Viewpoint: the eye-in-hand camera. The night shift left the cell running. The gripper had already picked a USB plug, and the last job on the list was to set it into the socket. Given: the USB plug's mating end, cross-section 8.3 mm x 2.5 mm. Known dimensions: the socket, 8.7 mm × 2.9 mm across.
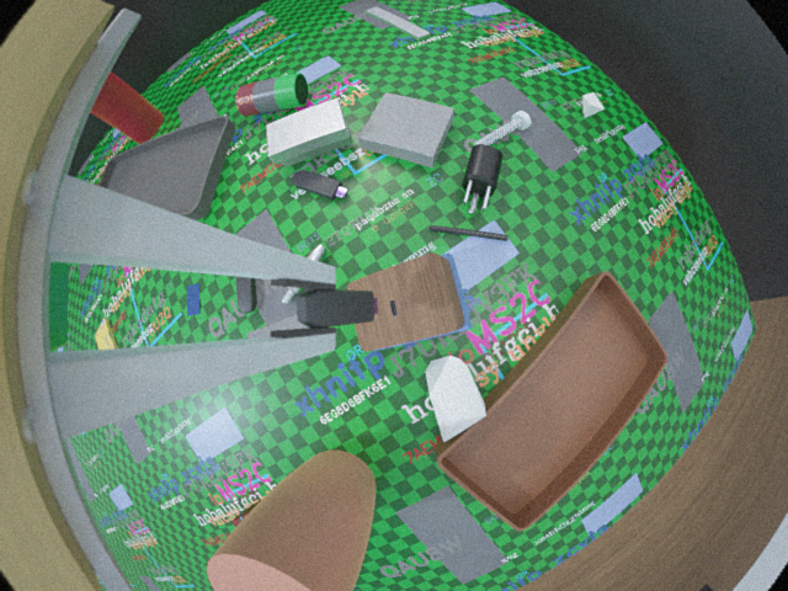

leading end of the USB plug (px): (375, 305)
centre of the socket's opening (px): (393, 308)
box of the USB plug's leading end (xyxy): [373, 297, 378, 314]
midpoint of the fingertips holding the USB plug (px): (329, 308)
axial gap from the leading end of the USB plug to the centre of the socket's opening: 2.39 cm
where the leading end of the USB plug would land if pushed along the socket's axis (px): (398, 305)
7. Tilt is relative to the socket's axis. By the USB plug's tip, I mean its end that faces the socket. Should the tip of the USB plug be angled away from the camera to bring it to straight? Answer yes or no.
yes
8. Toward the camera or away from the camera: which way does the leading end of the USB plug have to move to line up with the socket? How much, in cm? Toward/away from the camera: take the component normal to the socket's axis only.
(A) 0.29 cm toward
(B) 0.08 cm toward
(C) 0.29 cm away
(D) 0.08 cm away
C
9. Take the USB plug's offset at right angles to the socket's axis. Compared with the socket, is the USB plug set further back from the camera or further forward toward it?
Further forward
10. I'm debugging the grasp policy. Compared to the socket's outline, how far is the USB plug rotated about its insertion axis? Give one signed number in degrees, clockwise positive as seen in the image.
15°
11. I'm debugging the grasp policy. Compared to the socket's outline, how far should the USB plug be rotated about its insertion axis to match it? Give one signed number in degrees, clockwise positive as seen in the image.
-15°
